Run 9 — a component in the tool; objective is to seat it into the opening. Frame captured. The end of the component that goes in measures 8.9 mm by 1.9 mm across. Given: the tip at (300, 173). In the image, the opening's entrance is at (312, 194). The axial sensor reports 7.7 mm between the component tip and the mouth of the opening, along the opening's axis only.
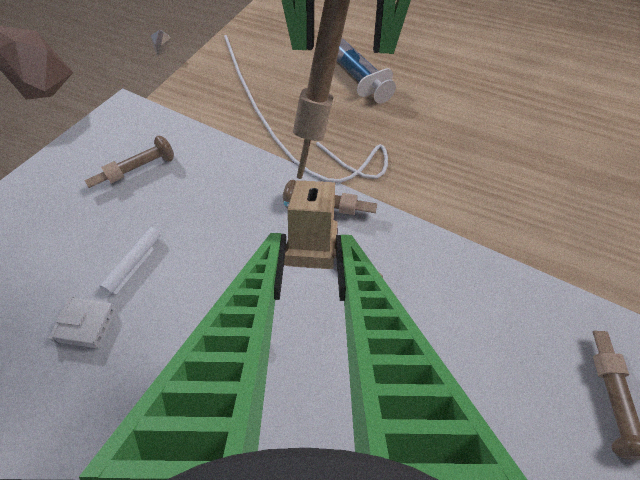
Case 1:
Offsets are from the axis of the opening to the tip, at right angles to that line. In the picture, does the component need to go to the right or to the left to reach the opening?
It needs to go to the right.
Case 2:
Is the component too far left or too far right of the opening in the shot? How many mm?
Left, 4.2 mm
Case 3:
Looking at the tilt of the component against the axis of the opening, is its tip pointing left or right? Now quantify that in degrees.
left, 11°
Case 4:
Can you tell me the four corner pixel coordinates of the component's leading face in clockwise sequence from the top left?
(299, 167), (304, 169), (301, 179), (296, 178)
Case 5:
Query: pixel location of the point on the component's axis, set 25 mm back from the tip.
(316, 100)
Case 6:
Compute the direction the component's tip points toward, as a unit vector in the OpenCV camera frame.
[-0.21, 0.81, 0.55]
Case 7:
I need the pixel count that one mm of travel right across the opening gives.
2.9
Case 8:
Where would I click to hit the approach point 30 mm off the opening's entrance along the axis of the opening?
(313, 108)
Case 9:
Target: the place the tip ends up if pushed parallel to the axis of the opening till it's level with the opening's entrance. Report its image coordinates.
(300, 193)
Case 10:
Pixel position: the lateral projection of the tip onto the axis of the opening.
(313, 174)
